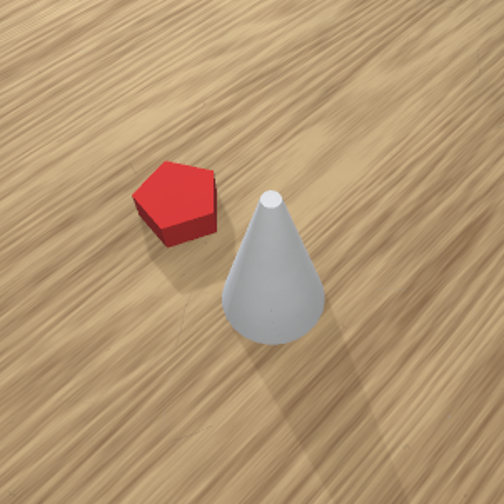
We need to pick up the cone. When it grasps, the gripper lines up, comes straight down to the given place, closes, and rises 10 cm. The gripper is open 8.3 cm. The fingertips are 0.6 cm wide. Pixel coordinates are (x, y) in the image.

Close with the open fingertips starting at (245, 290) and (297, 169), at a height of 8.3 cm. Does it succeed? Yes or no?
Yes
